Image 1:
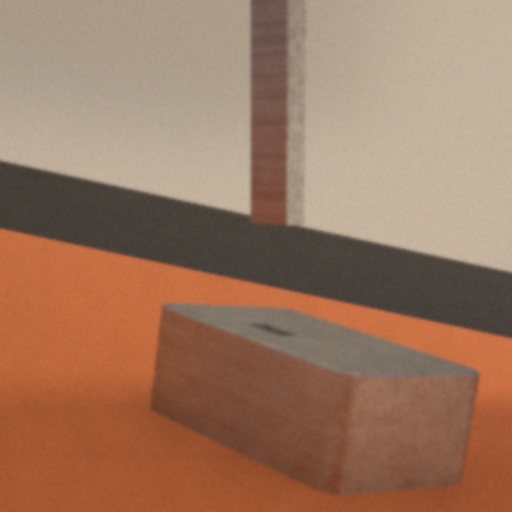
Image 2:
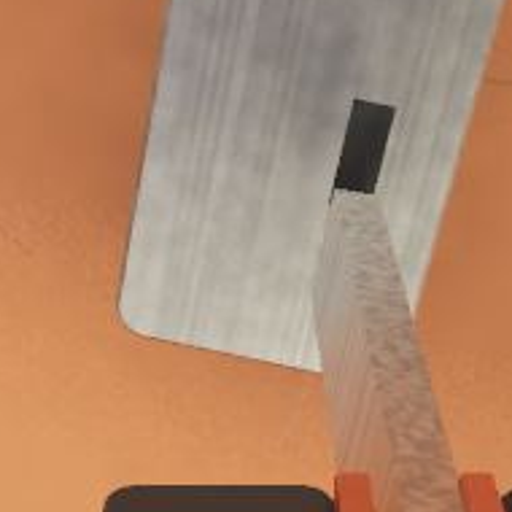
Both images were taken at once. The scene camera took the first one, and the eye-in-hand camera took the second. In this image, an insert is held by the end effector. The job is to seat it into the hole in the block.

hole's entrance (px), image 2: (361, 156)
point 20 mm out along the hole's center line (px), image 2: (369, 207)
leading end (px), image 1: (277, 224)
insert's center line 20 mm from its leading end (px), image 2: (365, 350)

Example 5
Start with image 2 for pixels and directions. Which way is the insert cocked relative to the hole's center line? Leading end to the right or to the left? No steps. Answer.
left

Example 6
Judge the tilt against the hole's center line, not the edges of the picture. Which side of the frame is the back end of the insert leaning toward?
Right

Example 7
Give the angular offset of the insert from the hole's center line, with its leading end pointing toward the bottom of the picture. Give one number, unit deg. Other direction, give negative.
-6.8

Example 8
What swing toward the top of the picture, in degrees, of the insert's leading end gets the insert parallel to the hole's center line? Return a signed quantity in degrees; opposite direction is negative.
-6.8
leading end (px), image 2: (343, 246)
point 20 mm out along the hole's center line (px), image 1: (288, 215)

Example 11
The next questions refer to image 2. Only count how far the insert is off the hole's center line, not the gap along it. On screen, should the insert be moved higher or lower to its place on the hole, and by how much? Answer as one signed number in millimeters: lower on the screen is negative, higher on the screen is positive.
+4.1 mm

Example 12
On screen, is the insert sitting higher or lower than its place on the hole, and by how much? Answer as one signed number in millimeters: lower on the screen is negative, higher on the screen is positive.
-4.1 mm
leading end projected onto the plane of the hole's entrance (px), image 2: (339, 197)
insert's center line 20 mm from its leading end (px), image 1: (277, 106)
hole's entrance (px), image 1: (272, 329)

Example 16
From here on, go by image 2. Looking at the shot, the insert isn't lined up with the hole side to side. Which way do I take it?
Right
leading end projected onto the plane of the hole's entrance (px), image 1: (263, 324)
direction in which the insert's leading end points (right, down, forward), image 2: [0.00, -0.56, 0.83]
